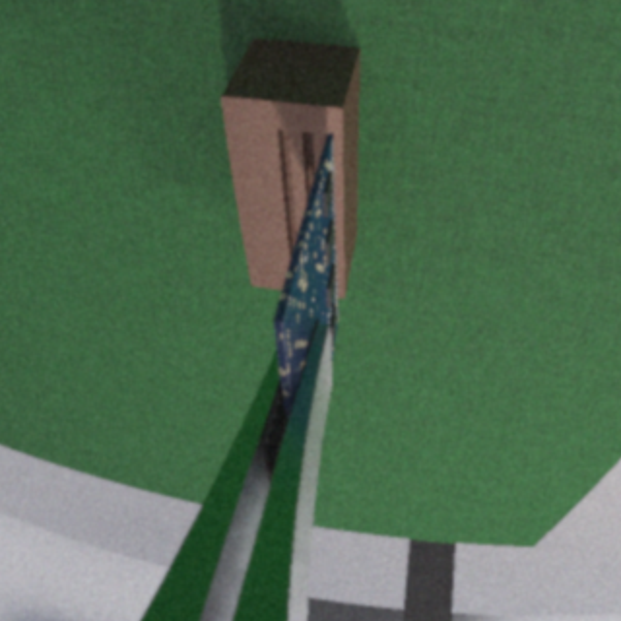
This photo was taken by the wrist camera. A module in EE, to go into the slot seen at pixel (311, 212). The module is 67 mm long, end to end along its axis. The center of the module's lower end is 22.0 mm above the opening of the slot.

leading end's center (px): (332, 235)
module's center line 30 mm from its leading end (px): (317, 310)
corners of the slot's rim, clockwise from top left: (301, 131), (313, 132), (320, 277), (311, 276)
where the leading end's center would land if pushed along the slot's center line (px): (345, 181)
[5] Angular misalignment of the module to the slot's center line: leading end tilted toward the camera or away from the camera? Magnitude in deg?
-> away, 12 degrees
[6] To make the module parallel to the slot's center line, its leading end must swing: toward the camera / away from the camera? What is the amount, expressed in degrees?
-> toward, 12 degrees
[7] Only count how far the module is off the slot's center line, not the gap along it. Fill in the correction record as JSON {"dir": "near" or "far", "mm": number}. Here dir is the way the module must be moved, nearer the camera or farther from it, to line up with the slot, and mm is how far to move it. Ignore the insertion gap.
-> {"dir": "far", "mm": 17.0}
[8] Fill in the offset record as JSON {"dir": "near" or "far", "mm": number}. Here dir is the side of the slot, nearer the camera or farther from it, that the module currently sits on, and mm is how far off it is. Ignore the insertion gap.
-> {"dir": "near", "mm": 17.0}
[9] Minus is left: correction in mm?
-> -7.6 mm
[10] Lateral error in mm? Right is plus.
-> 7.6 mm
